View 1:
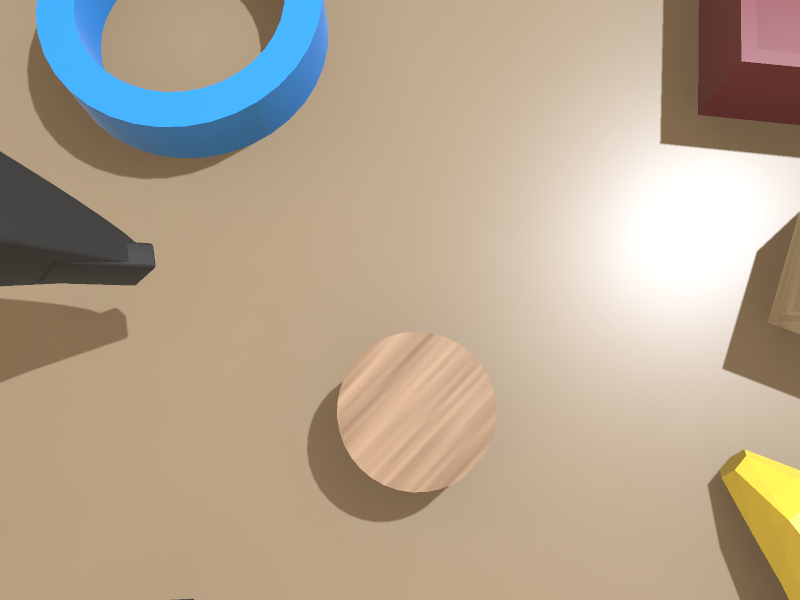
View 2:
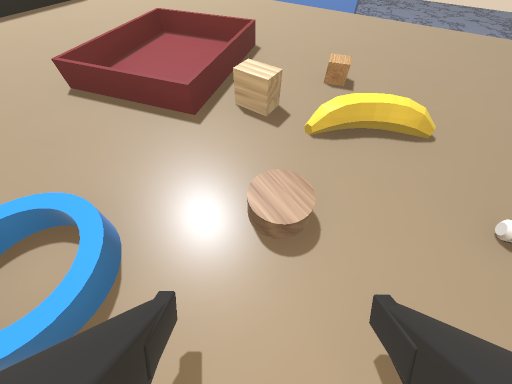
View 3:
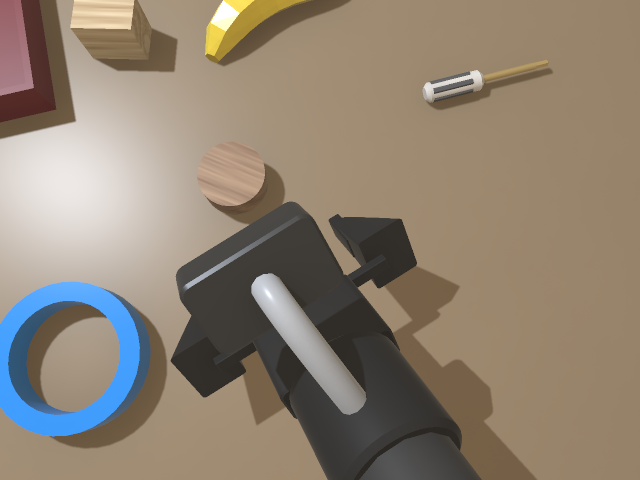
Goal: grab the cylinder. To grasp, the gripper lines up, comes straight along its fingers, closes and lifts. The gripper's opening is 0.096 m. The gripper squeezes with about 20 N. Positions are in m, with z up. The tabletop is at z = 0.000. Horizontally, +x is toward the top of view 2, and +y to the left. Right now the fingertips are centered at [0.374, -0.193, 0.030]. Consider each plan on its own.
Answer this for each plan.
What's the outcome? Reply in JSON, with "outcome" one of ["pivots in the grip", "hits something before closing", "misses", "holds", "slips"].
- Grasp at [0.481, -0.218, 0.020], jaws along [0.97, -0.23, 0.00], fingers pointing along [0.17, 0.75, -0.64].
{"outcome": "hits something before closing"}
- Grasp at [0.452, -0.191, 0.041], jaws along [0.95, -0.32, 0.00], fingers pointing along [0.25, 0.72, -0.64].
{"outcome": "misses"}
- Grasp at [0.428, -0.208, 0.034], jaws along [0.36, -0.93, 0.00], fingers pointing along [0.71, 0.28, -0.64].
{"outcome": "misses"}
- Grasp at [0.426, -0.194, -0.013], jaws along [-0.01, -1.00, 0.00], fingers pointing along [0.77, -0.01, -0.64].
{"outcome": "hits something before closing"}
